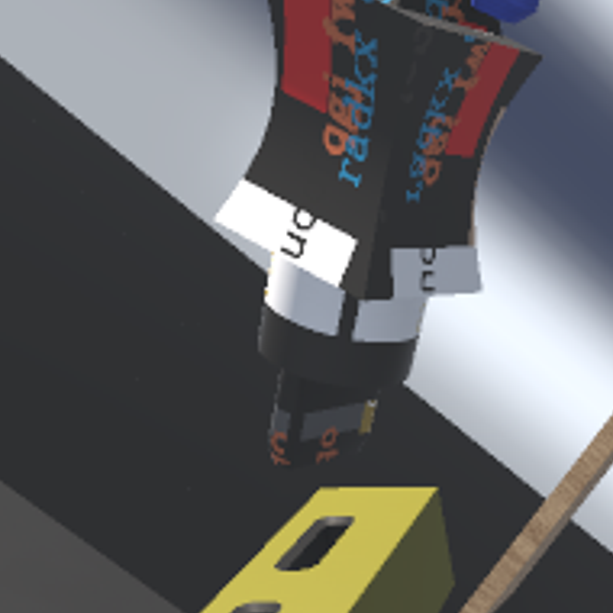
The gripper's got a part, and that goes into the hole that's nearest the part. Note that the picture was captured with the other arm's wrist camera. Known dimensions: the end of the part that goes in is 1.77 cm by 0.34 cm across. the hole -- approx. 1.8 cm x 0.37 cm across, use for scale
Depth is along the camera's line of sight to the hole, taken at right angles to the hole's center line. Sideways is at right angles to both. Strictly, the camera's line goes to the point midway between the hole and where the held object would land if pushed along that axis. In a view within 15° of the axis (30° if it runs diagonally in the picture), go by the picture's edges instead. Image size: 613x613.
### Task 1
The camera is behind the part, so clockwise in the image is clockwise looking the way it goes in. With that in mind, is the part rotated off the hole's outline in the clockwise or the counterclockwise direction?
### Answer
It's rotated off in the clockwise direction.

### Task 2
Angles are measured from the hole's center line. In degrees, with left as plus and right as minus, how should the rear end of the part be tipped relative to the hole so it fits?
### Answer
+21°

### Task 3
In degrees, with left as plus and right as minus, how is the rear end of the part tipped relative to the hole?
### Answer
-21°

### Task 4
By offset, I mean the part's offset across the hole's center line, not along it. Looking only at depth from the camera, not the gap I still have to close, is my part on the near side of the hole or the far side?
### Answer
It's on the far side.

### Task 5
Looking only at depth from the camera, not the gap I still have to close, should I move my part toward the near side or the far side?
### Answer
Toward the near side.

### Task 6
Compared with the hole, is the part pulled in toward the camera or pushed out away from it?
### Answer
Pushed out

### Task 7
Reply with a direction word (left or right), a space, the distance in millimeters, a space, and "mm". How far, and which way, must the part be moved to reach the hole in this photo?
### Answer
left 2.6 mm

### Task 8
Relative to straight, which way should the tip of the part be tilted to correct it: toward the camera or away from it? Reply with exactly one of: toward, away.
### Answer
toward

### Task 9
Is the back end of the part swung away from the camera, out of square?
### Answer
No
